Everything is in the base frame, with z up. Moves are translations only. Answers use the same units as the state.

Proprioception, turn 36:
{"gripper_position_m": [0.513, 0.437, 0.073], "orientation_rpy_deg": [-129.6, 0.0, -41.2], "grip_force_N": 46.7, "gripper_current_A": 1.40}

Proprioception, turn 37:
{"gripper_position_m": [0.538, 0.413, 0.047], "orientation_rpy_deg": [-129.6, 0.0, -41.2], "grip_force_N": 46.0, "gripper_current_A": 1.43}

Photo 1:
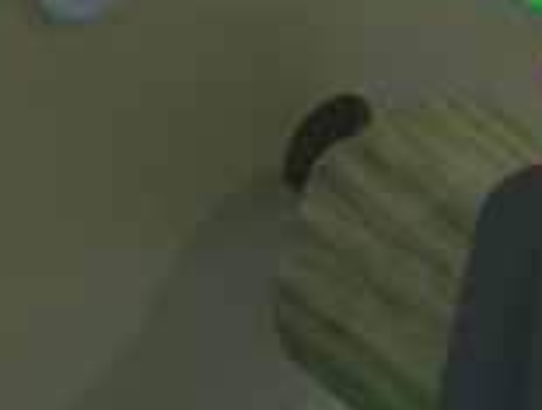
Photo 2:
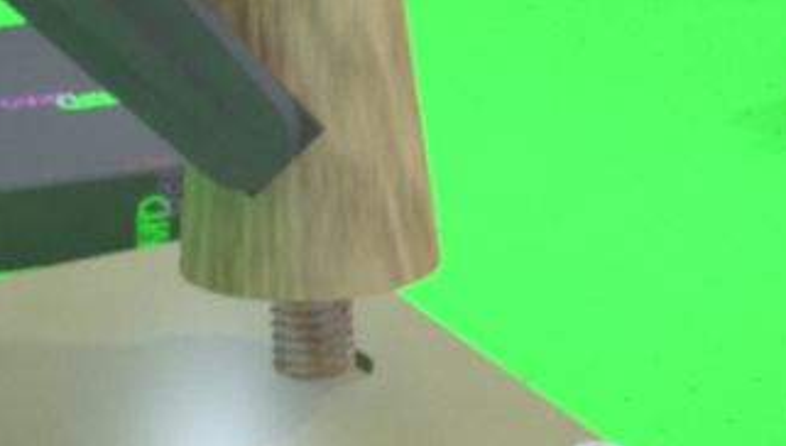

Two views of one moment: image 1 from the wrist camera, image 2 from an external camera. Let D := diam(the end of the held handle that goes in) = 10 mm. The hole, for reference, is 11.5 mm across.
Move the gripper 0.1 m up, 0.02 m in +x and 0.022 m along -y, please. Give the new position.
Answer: [0.558, 0.391, 0.147]
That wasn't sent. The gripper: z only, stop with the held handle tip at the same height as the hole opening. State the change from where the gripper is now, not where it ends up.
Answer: [0.000, 0.000, -0.001]
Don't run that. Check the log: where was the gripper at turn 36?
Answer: [0.513, 0.437, 0.073]
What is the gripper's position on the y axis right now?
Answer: 0.413
